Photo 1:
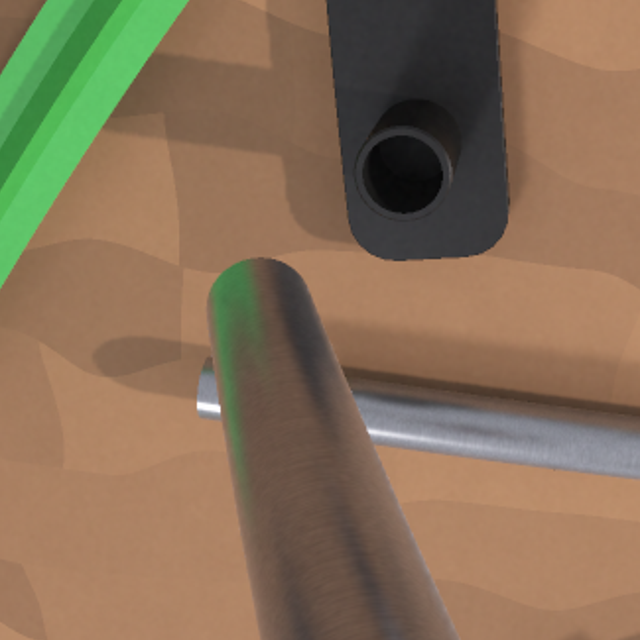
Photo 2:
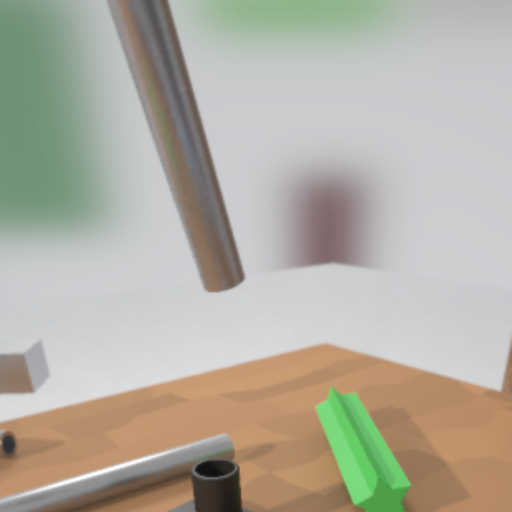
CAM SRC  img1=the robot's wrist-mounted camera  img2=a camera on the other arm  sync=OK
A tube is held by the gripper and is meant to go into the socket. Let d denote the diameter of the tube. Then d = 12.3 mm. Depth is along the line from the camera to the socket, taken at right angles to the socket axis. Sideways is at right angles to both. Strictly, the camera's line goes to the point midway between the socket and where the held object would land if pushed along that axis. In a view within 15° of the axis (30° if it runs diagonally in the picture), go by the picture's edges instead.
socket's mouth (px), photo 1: (402, 174)
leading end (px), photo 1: (259, 309)
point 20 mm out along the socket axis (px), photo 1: (385, 211)
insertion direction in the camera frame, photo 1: [-0.03, -0.36, 0.93]
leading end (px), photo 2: (224, 281)
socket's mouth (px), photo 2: (215, 468)
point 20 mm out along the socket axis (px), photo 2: (209, 408)
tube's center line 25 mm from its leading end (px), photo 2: (193, 183)
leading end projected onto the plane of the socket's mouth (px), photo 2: (236, 457)
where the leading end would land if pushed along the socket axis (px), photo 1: (338, 182)
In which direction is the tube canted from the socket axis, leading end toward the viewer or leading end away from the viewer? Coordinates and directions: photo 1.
away
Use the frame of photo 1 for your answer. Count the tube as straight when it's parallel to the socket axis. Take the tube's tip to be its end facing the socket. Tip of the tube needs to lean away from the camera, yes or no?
No
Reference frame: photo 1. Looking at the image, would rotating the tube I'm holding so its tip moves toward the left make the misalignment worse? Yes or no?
Yes
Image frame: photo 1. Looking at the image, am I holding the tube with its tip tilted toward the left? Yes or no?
Yes
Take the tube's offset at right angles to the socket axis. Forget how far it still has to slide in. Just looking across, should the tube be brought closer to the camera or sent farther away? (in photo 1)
closer
